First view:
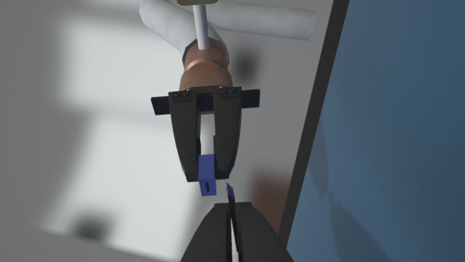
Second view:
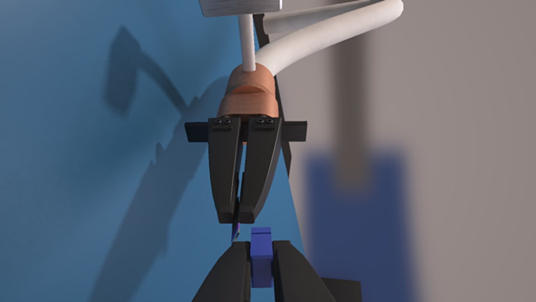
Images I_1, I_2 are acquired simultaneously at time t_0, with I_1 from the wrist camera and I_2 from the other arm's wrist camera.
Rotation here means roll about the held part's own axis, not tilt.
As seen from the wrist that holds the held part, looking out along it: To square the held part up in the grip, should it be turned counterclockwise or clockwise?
clockwise
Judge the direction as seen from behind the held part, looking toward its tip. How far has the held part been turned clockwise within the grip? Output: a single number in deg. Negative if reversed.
-26
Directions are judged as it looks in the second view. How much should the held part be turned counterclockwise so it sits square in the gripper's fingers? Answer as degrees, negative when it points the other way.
26
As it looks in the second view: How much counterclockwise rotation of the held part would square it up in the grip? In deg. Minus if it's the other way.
26
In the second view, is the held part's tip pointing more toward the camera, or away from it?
toward
